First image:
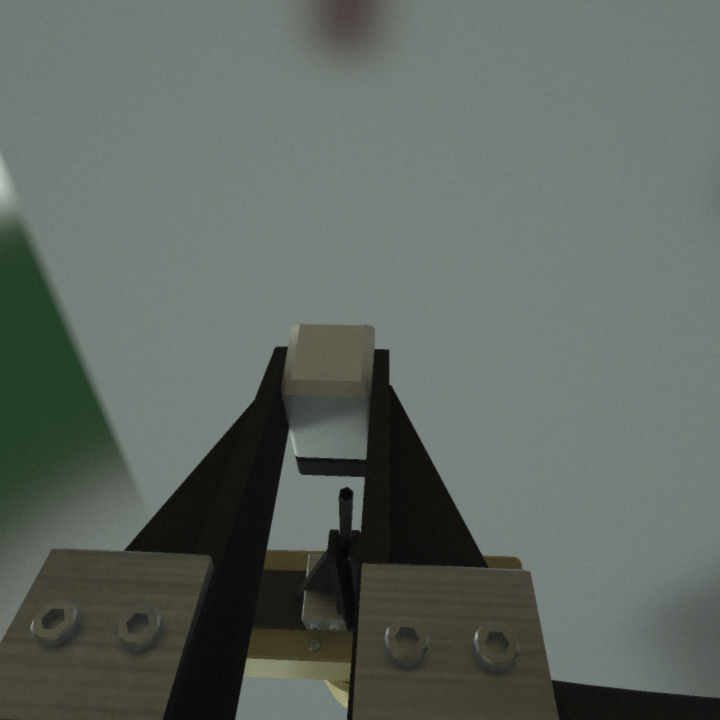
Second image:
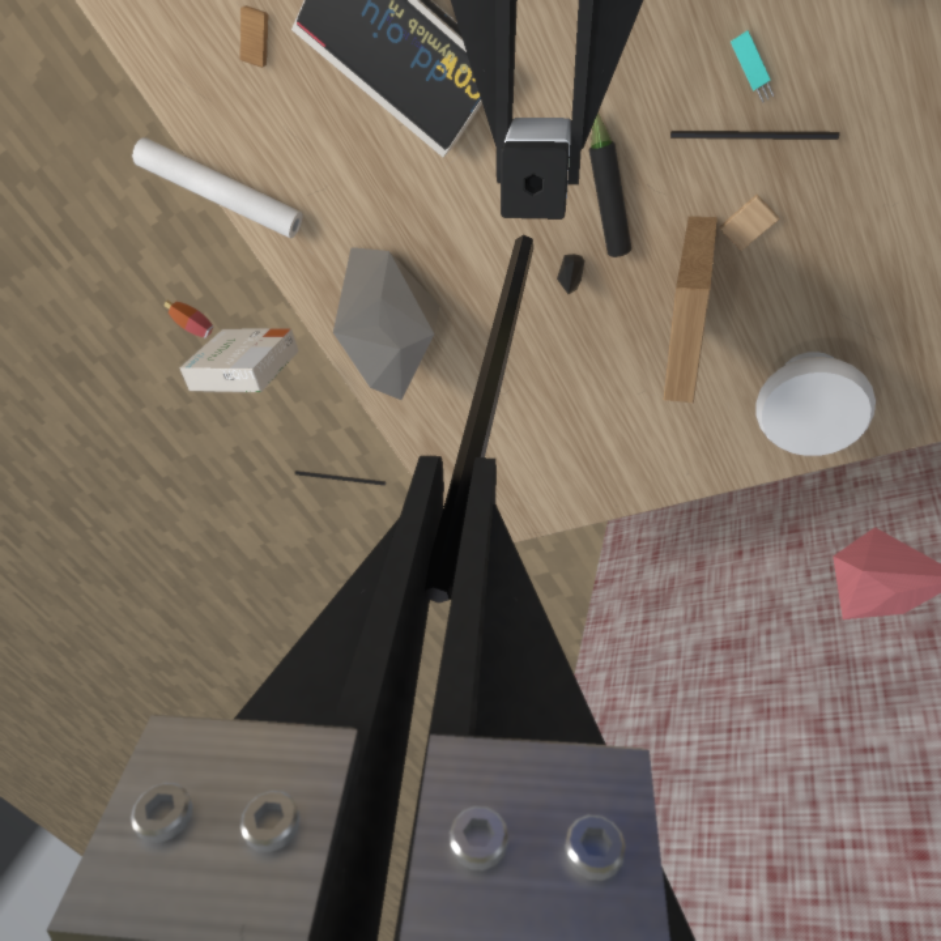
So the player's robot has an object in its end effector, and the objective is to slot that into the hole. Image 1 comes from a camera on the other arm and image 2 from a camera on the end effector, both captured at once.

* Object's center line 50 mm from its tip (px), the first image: [345, 536]
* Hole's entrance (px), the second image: [533, 184]
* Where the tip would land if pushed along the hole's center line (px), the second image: [534, 195]
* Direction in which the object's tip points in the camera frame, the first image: [0.02, -0.48, -0.88]
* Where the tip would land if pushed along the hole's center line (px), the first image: [340, 432]
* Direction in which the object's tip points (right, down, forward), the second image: [0.18, -0.73, 0.66]

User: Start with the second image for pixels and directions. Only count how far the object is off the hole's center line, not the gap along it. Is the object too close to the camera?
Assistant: No.

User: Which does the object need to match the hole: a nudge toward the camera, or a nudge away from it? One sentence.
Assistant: It needs a nudge toward the camera.

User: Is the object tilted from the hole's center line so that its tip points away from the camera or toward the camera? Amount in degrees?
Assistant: Toward, 11°
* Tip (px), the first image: [346, 494]
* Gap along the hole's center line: 28.6 mm

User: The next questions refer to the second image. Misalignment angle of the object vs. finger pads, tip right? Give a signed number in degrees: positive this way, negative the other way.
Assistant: 6
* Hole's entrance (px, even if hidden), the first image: [338, 443]
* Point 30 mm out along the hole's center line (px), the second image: [523, 233]

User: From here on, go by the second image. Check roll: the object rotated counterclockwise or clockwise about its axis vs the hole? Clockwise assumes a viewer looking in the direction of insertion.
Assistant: Counterclockwise
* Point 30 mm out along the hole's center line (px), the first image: [344, 505]
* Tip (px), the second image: [524, 243]

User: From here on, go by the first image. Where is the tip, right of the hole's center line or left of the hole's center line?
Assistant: Right
